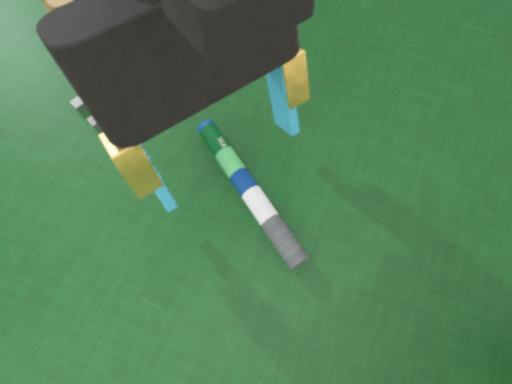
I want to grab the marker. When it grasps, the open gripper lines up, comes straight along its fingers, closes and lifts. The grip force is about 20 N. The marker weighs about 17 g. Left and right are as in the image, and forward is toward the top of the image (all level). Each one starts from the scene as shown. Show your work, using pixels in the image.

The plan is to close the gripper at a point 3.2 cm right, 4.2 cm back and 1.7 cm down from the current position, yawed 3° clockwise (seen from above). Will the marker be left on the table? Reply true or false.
Open fingertips: (213, 256) and (325, 189)
Their height above the table: 1.0 cm
Way in: clear.
The fingers overlap it by 1.1 cm from their tips.
Width at the pads: 1.5 cm
Once gripped, the pads press on it head-on.
Weight: about 17 g
Center of mass: (249, 190)
The pads can hold that.
Answer: false

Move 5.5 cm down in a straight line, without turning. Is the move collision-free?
Path of the gripper's tip: (229, 162) to (233, 191)
Height above the table: 2.6 cm to -2.9 cm
After 2.4 cm, a finger hits the table at (275, 138).
Answer: No

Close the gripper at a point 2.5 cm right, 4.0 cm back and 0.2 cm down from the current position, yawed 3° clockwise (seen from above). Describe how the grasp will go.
Open fingertips: (201, 249) and (319, 179)
Their height above the table: 2.5 cm
Way in: clear.
Between the pads: nothing. They close 0.5 cm short of it.
Answer: The fingers miss it, and close on air.
